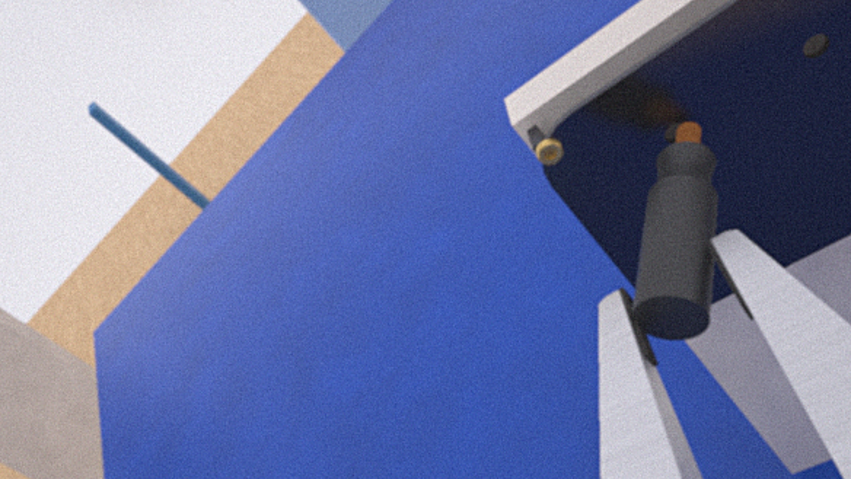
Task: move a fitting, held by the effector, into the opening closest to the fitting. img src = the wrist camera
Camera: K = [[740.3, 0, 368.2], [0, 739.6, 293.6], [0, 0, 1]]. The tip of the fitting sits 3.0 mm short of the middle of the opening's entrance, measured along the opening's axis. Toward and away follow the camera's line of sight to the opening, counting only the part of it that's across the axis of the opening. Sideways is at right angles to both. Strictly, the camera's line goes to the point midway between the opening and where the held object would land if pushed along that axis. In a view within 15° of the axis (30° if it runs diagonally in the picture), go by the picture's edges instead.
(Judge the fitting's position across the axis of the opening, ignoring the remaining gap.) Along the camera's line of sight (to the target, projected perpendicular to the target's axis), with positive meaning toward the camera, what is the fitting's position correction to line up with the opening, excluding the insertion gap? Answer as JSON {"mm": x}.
{"mm": -0.8}

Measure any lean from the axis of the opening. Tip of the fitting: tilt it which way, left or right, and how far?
22° to the left

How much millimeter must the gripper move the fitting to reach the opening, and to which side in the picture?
2.8 mm to the left

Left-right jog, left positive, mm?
2.8 mm

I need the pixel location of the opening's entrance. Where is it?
(676, 133)

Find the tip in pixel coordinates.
(689, 130)

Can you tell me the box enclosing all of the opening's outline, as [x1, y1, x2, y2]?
[664, 123, 688, 143]

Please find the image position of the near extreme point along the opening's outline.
(671, 125)

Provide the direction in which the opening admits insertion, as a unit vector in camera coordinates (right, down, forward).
[0.02, -0.65, 0.76]

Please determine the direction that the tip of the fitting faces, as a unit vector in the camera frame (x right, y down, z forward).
[0.31, -0.77, 0.56]

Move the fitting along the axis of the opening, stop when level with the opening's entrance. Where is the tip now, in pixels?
(685, 124)
